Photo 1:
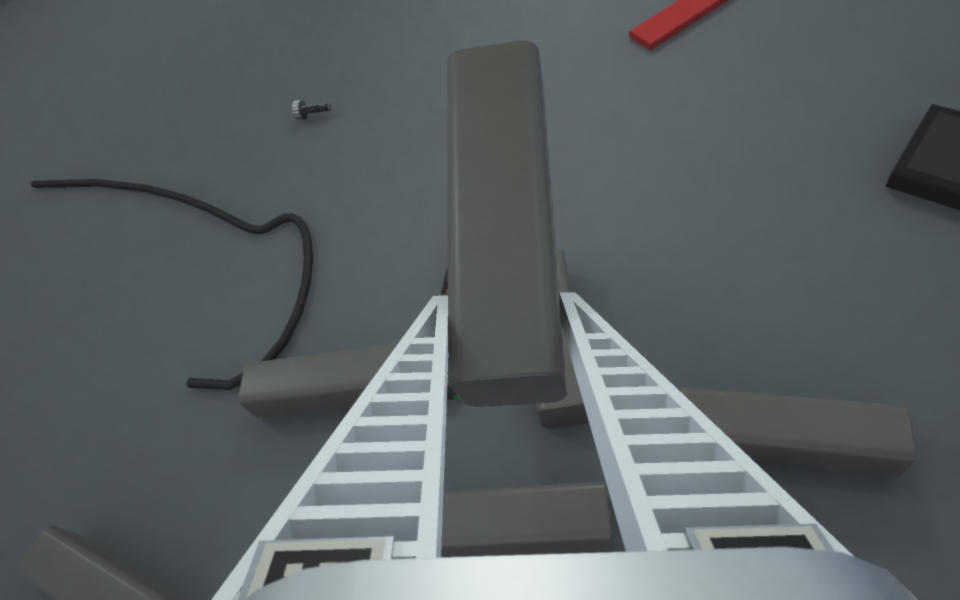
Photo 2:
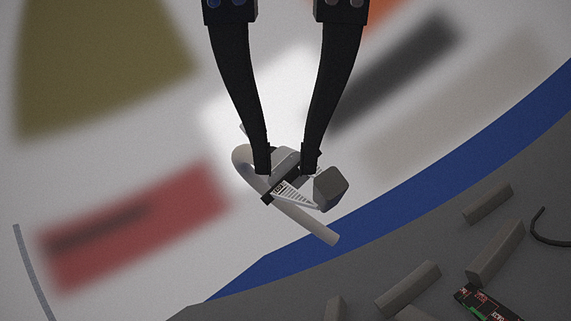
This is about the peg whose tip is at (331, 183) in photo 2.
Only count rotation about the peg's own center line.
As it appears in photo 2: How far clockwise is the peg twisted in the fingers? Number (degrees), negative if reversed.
10

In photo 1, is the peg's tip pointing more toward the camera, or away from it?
Away

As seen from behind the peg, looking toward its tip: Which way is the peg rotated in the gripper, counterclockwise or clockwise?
Counterclockwise
